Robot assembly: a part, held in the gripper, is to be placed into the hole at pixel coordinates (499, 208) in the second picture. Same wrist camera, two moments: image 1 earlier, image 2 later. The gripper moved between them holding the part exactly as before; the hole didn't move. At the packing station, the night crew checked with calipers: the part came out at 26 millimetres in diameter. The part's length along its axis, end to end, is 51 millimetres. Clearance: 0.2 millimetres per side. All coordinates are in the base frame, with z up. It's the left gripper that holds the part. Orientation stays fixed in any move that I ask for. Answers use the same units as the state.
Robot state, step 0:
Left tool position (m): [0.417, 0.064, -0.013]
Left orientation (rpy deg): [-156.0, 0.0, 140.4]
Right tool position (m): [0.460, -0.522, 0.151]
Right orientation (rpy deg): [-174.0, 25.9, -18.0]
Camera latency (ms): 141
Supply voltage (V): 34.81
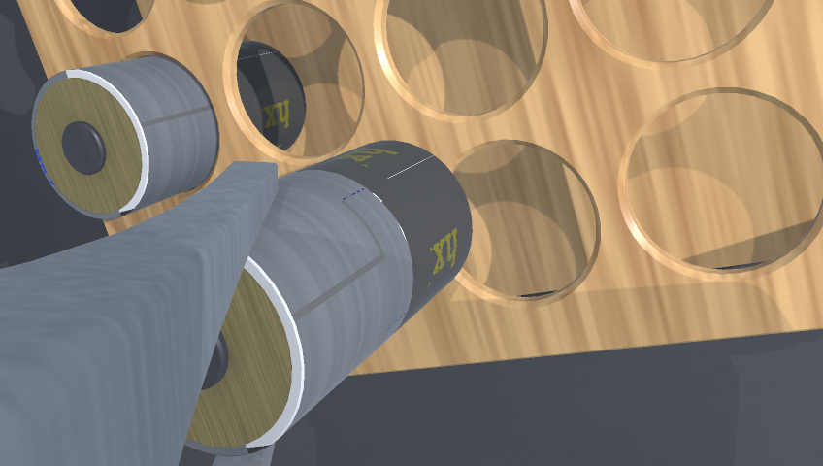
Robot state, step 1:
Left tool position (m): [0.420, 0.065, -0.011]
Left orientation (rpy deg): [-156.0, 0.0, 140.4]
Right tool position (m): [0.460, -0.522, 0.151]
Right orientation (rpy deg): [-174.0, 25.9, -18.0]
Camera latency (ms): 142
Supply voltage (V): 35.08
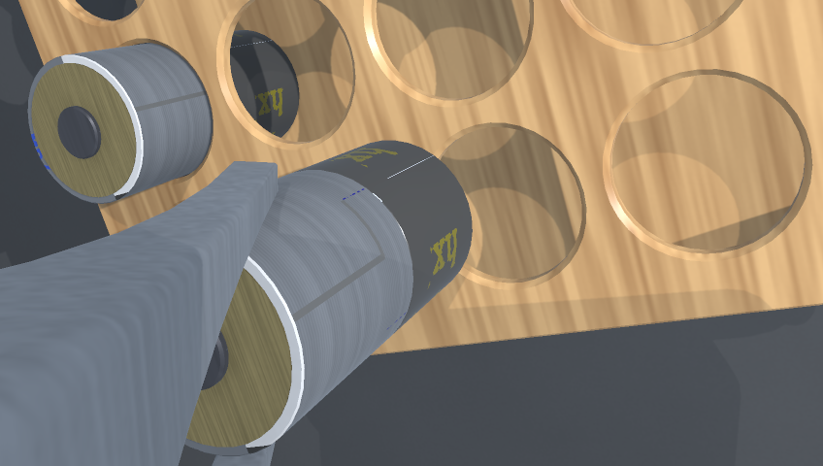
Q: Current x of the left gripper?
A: 0.420
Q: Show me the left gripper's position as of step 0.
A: [0.417, 0.064, -0.013]
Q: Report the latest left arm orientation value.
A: [-156.0, 0.0, 140.4]
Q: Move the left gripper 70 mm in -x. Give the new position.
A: [0.350, 0.065, -0.011]
